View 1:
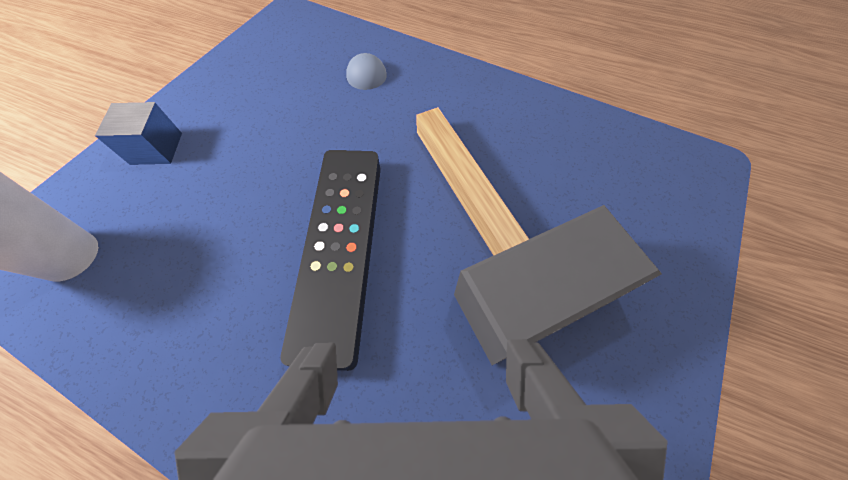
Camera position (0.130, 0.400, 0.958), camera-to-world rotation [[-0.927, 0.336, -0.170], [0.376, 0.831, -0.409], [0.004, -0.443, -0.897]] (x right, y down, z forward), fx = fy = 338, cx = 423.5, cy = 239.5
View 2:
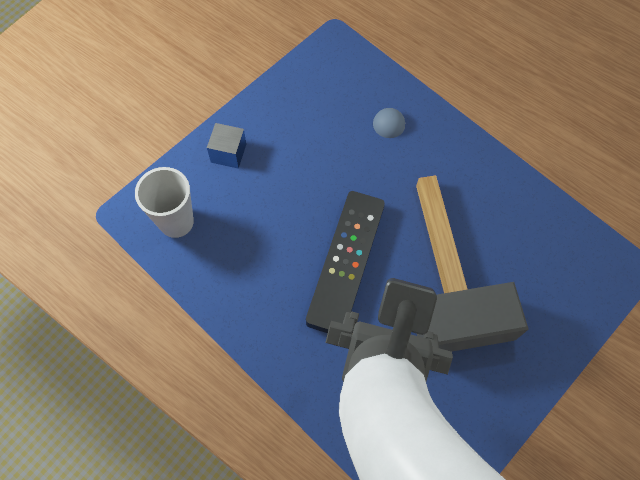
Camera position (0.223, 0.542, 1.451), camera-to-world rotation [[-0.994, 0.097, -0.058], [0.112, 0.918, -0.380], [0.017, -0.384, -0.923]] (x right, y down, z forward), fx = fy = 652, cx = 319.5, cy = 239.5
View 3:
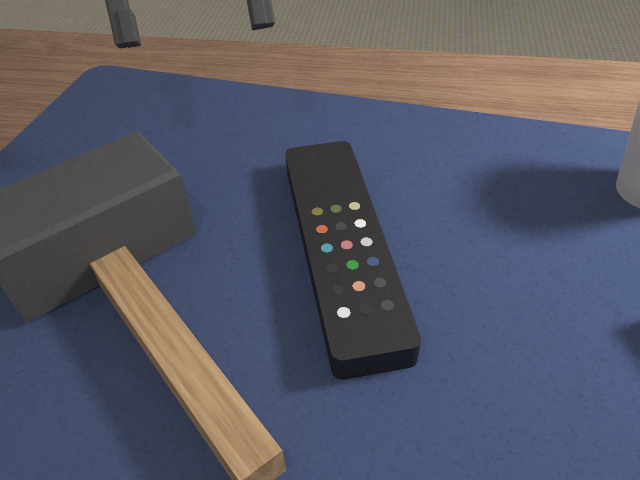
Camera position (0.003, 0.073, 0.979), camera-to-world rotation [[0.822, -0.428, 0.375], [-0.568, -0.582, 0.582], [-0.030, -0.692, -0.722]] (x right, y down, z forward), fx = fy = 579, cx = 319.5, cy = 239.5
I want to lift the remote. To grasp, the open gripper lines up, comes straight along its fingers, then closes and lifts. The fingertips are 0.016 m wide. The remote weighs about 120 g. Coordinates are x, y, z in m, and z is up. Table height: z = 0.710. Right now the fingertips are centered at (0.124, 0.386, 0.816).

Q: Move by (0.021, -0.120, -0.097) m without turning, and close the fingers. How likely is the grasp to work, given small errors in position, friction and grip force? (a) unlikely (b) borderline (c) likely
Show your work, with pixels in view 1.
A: Open fingertips: (297, 239) and (382, 238)
Their height above the table: 0.009 m
Way in: clear.
The fingers overlap it by 0.017 m from their tips.
Width at the pads: 0.047 m
Once gripped, the pads press on it head-on.
Weight: about 120 g
Center of mass: (339, 247)
The pads can hold that.
Answer: c

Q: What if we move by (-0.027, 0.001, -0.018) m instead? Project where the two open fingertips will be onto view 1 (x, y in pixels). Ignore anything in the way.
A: (403, 348) and (550, 345)
